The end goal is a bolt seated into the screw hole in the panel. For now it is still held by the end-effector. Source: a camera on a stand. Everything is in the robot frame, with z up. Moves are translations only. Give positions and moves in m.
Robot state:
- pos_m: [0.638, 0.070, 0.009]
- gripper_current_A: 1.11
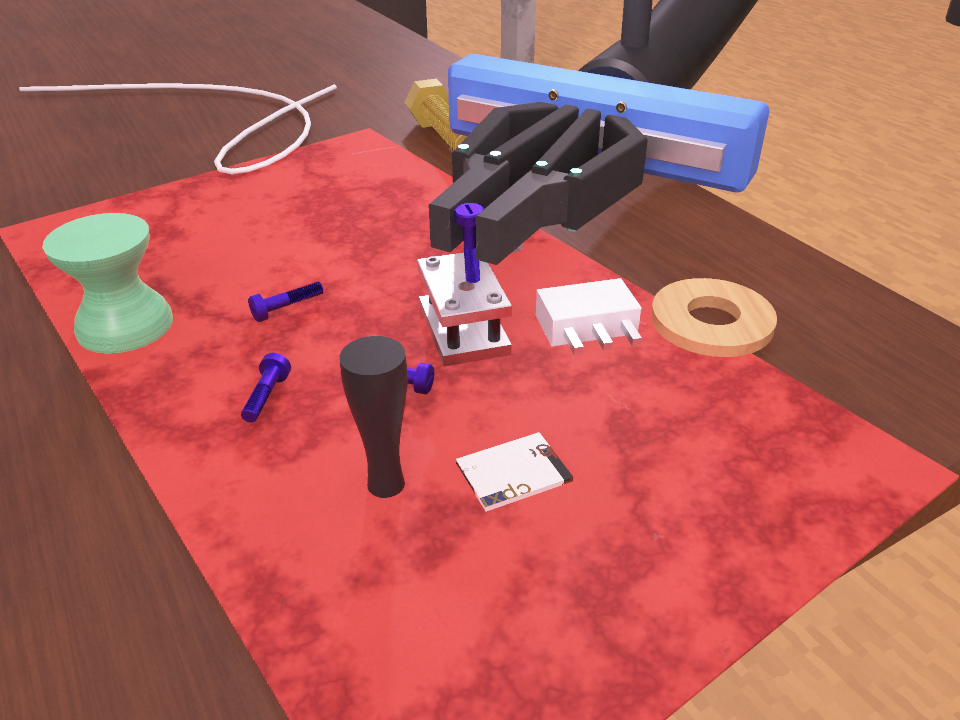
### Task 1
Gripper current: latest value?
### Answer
1.11 A
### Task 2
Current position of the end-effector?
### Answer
[0.638, 0.070, 0.009]
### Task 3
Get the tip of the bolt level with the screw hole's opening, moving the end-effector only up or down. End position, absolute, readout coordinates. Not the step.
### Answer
[0.638, 0.070, 0.009]
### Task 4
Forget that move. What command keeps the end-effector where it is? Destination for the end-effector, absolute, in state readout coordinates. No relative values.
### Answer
[0.638, 0.070, 0.009]
